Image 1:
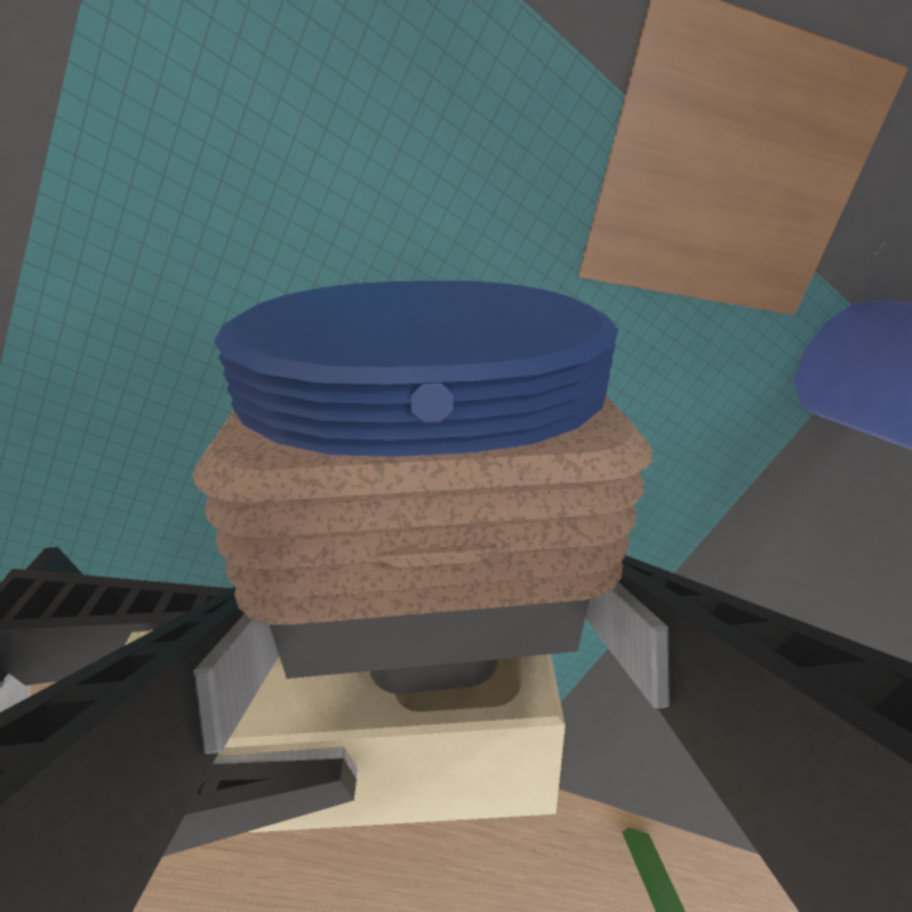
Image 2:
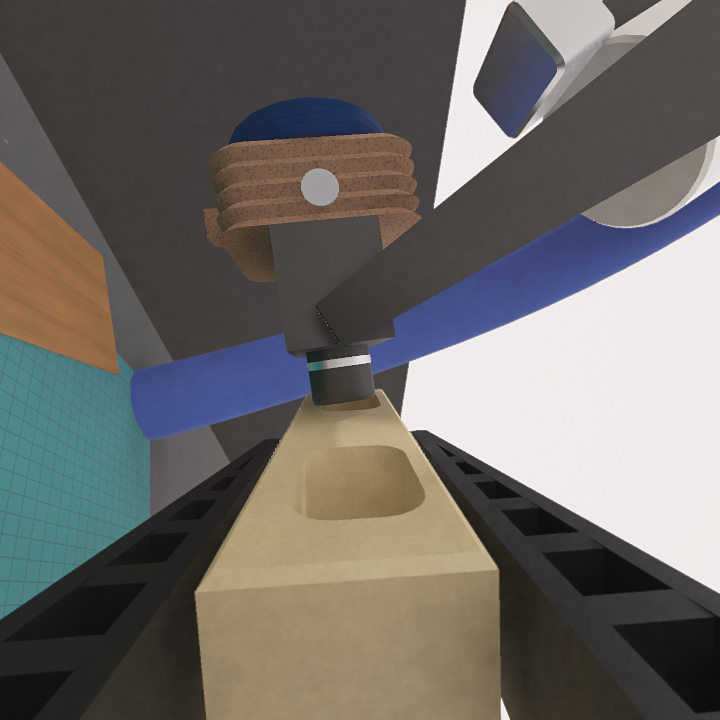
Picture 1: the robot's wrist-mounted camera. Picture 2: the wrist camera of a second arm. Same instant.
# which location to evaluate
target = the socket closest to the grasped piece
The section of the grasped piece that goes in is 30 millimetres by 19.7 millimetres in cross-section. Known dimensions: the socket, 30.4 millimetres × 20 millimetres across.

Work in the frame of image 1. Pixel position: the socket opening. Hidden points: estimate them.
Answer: (457, 666)

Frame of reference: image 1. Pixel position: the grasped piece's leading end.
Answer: (433, 654)

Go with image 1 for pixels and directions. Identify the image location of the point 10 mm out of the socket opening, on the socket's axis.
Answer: (453, 643)

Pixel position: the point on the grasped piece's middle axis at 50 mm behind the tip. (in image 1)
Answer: (427, 485)

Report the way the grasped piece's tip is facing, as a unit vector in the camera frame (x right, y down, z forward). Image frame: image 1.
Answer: [0.00, 0.85, 0.52]

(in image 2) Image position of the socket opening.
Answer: (350, 400)

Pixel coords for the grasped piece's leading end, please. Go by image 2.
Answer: (342, 398)

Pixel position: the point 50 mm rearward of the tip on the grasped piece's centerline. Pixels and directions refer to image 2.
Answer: (321, 251)

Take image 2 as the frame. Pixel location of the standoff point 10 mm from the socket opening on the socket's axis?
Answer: (348, 372)

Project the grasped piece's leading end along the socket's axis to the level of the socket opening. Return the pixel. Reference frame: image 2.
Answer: (343, 404)

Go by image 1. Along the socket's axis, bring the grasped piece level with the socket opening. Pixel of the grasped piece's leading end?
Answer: (434, 658)

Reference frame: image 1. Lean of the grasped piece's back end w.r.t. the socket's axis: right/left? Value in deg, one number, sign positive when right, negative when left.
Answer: 6.4

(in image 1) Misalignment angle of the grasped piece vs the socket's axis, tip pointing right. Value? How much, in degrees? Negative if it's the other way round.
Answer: -6.4

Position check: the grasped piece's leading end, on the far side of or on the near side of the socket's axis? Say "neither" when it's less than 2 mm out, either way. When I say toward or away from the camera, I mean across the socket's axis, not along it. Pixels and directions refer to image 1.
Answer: Far side

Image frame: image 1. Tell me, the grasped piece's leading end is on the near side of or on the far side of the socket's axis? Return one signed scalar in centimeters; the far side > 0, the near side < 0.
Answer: 0.3

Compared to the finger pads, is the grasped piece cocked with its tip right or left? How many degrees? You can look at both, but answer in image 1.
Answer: Left, 1.8 degrees

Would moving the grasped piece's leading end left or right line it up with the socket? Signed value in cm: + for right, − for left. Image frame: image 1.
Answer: 0.5

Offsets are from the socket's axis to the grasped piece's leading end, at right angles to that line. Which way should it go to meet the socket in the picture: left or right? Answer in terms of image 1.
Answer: Right

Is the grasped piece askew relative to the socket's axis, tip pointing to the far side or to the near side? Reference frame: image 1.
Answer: Near side

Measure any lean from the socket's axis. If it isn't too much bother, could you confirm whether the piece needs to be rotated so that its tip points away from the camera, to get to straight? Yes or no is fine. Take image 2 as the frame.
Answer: Yes

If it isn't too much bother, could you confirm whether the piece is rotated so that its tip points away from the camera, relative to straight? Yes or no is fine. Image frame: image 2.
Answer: No
